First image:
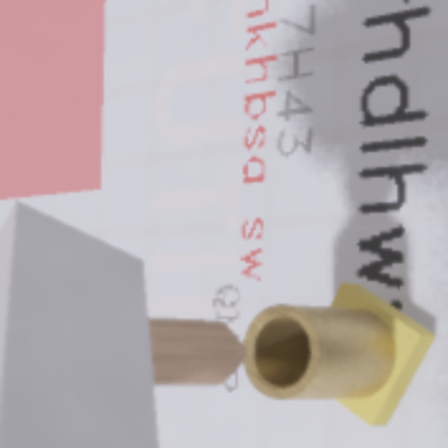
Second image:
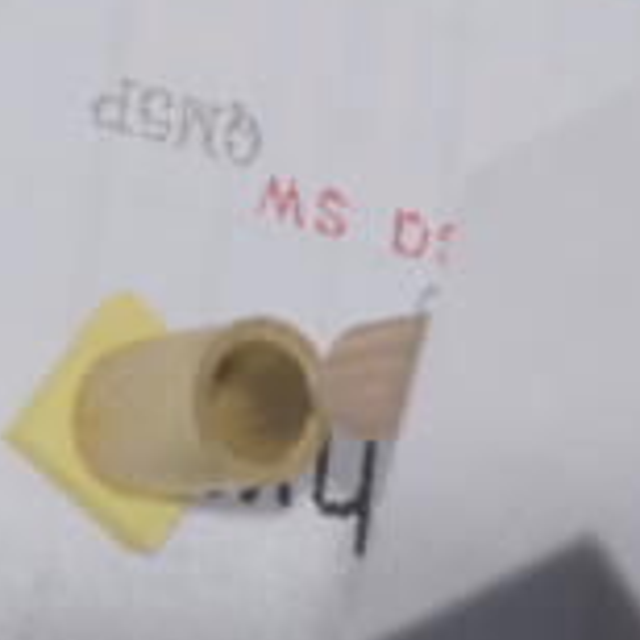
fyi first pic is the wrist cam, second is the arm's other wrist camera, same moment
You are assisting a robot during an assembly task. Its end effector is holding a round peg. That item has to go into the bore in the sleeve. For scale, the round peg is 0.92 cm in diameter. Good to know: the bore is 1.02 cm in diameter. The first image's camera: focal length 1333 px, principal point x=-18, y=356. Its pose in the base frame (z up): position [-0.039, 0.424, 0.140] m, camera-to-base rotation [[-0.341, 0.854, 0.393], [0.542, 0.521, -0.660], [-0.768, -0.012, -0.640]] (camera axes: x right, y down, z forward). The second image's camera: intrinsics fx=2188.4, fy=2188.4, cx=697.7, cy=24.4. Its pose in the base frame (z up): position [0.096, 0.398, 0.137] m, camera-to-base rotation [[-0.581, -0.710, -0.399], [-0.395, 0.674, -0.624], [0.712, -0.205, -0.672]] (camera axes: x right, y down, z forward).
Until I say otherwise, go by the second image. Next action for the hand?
It's lined up and straight, so push it straight in.
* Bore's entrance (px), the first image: x=279, y=352
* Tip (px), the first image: x=238, y=353
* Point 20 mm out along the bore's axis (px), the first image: x=188, y=349
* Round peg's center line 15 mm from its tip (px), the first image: x=166, y=351
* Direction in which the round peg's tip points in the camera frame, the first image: [0.77, 0.01, 0.64]
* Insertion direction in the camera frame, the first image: [0.77, 0.01, 0.64]
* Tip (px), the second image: x=327, y=388
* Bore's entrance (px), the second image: x=264, y=400
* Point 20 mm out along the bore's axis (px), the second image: x=414, y=376
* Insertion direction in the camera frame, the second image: [-0.71, 0.21, 0.67]
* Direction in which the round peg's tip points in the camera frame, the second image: [-0.71, 0.21, 0.67]
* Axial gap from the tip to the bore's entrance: 9.3 mm
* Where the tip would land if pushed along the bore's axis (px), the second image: x=261, y=398
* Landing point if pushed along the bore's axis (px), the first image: x=279, y=354

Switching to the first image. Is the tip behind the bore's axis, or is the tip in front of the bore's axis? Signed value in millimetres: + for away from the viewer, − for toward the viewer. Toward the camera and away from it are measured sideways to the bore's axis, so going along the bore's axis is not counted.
0.1
